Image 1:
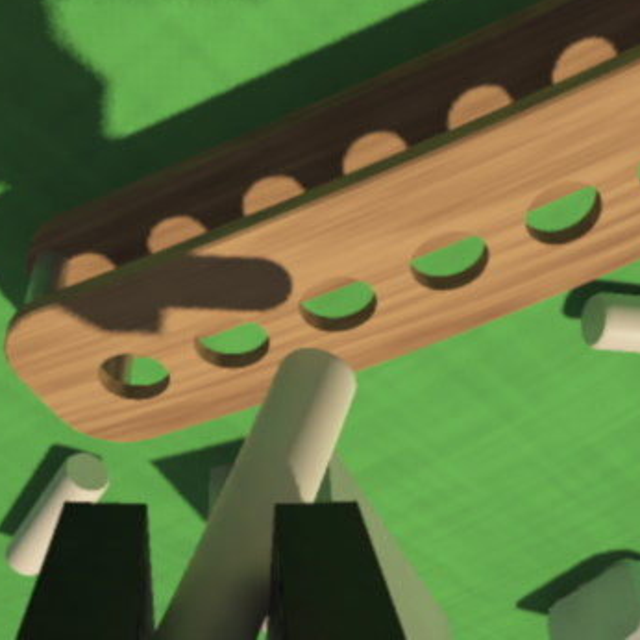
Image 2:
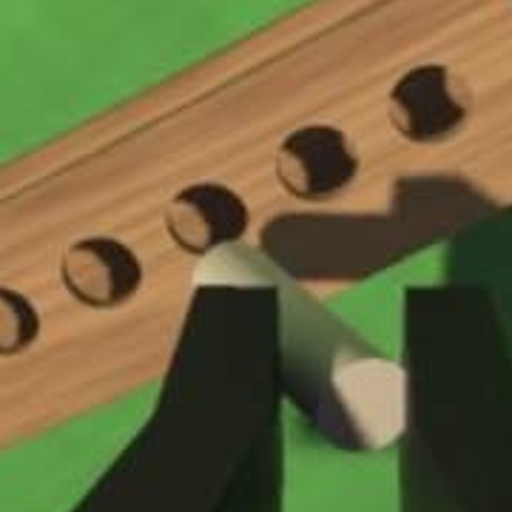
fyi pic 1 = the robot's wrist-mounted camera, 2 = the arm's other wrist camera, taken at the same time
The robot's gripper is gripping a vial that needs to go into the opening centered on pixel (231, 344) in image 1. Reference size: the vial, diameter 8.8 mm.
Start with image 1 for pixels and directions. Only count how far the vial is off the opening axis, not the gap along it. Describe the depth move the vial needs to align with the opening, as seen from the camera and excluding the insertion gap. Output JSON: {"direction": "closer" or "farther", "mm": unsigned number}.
{"direction": "farther", "mm": 8.0}
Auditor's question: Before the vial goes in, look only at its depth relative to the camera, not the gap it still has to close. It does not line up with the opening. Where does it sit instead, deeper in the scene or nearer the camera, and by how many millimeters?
Nearer the camera, 8.0 mm
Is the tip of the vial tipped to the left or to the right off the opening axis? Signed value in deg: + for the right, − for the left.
21
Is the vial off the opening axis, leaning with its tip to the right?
Yes
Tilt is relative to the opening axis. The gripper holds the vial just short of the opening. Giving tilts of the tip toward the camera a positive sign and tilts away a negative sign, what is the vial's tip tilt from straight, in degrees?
+5°
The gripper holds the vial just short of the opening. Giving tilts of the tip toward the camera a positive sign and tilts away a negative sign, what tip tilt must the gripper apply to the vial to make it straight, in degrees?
-5°
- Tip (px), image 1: [319, 370]
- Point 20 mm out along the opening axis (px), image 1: [229, 474]
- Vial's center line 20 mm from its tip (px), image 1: [255, 524]
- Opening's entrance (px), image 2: [318, 164]
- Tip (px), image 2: [229, 276]
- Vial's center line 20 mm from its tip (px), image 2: [294, 339]
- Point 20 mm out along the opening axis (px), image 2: [320, 234]
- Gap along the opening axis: 11.9 mm
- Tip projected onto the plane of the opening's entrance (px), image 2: [234, 233]
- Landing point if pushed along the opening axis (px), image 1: [313, 295]
